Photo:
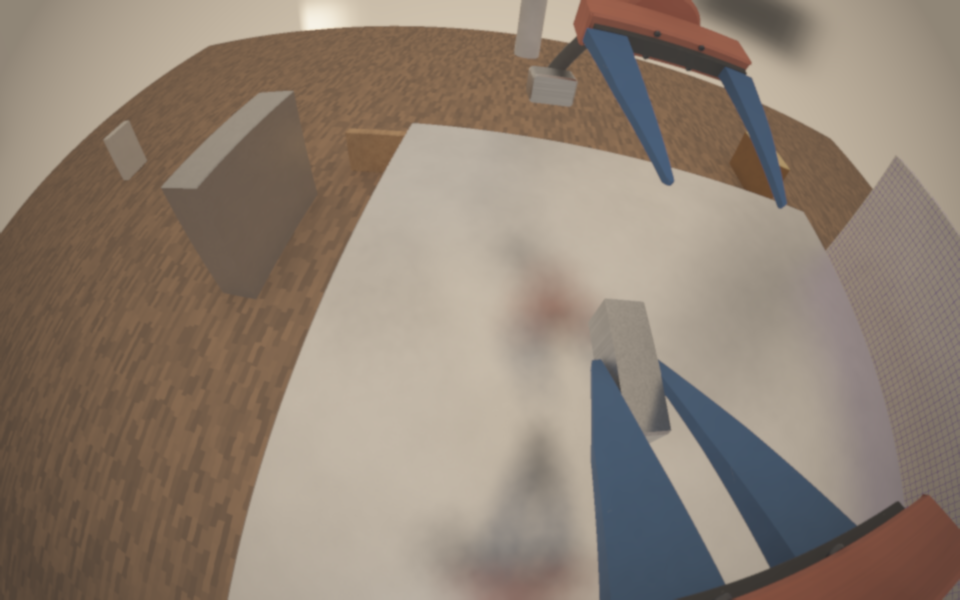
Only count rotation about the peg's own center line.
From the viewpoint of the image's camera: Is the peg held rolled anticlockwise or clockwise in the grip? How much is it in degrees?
clockwise, 8°
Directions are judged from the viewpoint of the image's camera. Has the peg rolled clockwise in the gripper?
yes
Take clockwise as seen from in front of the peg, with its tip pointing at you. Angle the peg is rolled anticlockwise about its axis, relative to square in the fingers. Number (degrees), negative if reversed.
8
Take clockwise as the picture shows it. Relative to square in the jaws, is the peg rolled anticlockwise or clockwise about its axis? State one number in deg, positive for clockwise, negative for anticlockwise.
8
